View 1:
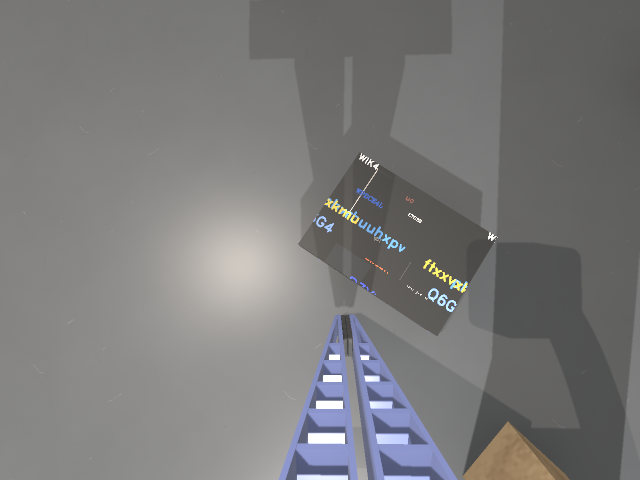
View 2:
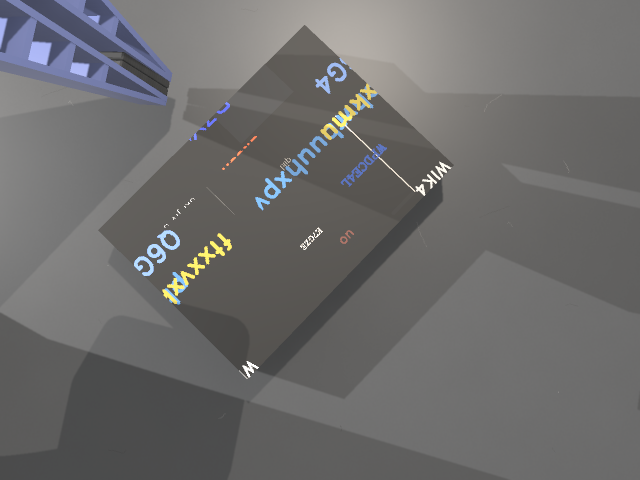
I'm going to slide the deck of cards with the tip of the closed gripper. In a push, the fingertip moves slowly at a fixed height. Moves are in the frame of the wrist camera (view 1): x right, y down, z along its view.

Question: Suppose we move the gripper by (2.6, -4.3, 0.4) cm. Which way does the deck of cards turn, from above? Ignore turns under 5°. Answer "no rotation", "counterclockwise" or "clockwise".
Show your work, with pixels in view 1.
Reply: The push goes from (344, 323) to (387, 251).
In view 1, it goes mostly up.
The center of mass is at (393, 242).
The push's line passes through the center of mass.
Pushing up, through the center of mass, slides it with almost no turn.
Answer: no rotation
